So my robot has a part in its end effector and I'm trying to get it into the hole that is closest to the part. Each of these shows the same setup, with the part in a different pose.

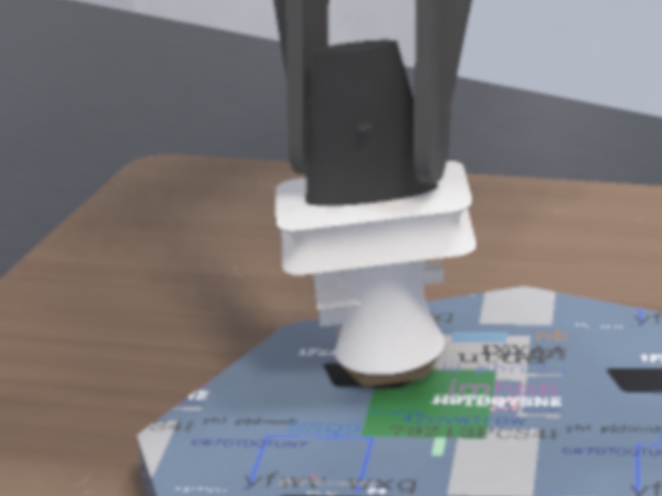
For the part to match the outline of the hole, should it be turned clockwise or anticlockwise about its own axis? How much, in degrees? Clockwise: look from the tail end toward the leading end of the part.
11° clockwise
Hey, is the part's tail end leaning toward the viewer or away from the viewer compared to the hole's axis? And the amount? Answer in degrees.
2° toward
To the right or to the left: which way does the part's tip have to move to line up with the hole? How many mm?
4.5 mm left

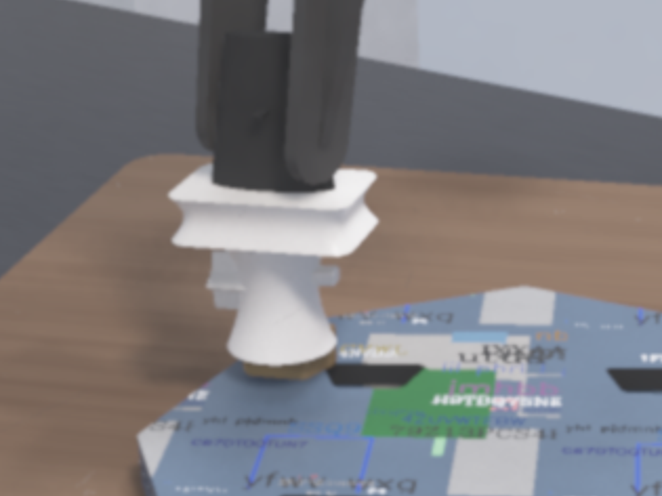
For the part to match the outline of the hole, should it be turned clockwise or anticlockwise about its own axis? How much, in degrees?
9° anticlockwise
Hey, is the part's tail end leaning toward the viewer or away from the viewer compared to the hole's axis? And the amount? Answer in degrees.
3° away
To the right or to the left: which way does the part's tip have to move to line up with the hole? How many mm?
18.5 mm right
